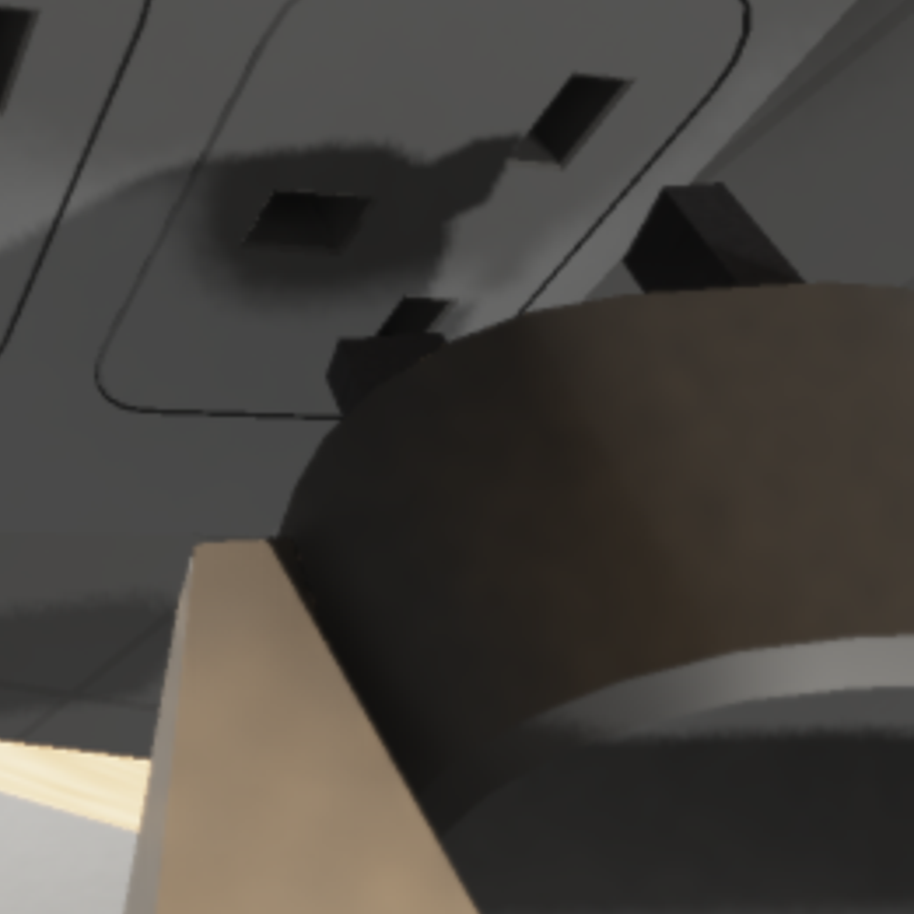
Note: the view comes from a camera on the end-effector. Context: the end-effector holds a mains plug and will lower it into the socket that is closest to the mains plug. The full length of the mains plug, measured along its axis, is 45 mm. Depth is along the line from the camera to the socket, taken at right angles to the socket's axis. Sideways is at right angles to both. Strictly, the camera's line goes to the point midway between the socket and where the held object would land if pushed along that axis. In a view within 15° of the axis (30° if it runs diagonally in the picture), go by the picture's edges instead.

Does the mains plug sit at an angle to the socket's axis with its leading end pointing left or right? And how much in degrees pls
Right, 3 degrees

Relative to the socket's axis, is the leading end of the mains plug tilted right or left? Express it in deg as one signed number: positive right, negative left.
3

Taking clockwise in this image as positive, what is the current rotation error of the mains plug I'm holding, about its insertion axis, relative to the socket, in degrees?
-15°

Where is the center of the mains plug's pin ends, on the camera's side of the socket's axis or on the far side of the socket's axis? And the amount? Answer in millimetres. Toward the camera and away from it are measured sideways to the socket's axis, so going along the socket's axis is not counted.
Far side, 2.9 mm

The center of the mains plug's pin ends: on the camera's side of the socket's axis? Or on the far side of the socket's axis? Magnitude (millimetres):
Far side, 2.9 mm

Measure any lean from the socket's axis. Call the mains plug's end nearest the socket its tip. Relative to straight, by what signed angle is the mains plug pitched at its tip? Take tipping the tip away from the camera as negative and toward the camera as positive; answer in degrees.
-8°
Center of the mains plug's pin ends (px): (476, 345)
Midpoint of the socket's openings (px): (386, 229)
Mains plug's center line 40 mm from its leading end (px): (709, 782)
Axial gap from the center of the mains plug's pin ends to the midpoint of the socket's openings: 13.1 mm
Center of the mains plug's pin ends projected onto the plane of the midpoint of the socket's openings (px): (408, 240)
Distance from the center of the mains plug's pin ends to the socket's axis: 3.0 mm
